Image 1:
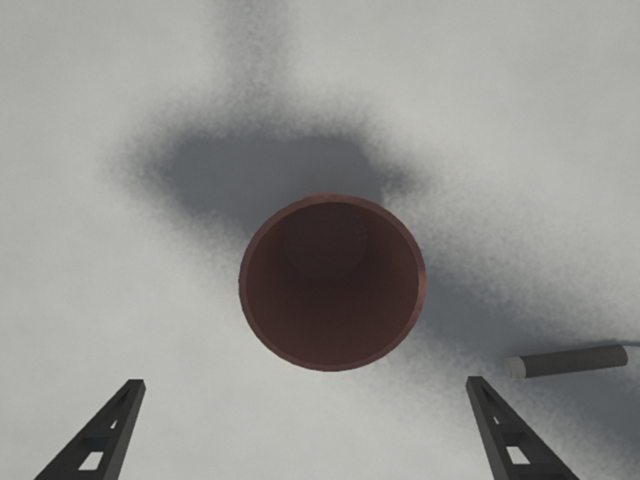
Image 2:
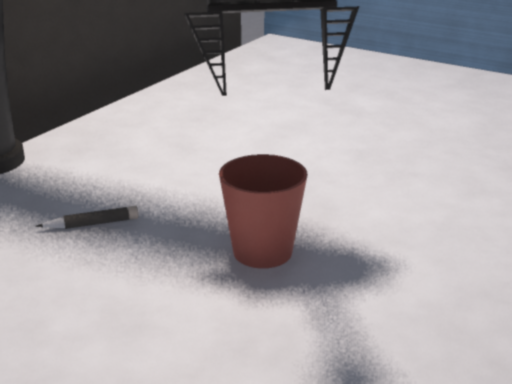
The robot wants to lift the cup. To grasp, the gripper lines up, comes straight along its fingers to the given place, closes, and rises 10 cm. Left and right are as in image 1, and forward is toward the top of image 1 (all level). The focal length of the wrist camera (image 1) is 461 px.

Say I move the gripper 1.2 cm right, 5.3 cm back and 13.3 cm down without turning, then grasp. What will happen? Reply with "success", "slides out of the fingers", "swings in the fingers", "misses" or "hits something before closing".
misses

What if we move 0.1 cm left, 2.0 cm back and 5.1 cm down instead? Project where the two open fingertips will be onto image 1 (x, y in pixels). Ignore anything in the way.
[191, 358] and [419, 356]

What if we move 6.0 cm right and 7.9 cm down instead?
[337, 286] and [538, 285]

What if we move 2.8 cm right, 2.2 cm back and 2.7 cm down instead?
[256, 395] and [513, 393]

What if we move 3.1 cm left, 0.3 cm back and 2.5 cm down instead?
[77, 351] and [351, 349]

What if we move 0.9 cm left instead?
[114, 384] and [437, 381]

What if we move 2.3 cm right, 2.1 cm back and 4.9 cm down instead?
[248, 363] and [477, 361]
